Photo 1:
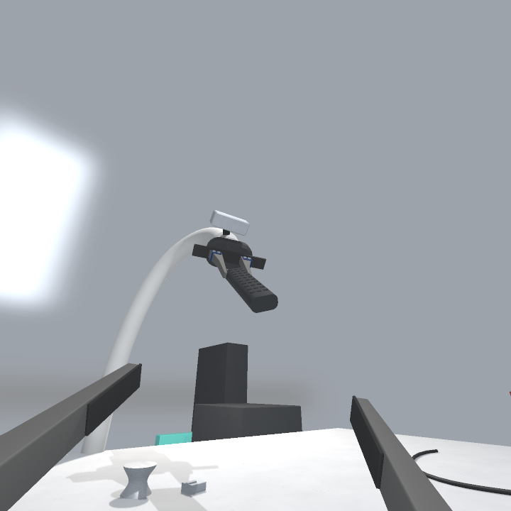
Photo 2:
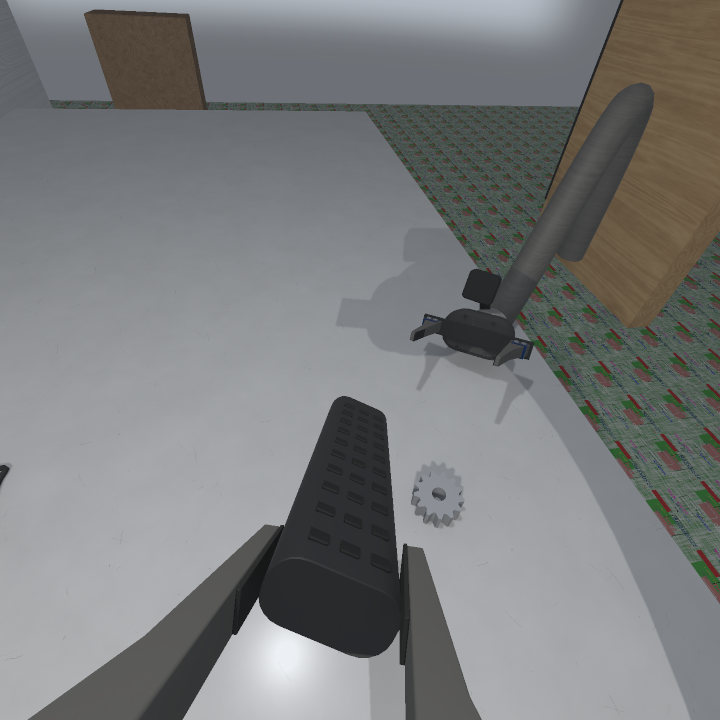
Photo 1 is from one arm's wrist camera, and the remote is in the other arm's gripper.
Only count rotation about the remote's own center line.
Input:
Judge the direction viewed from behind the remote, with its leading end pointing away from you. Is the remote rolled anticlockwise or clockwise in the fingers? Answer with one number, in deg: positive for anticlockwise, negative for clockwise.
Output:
-19
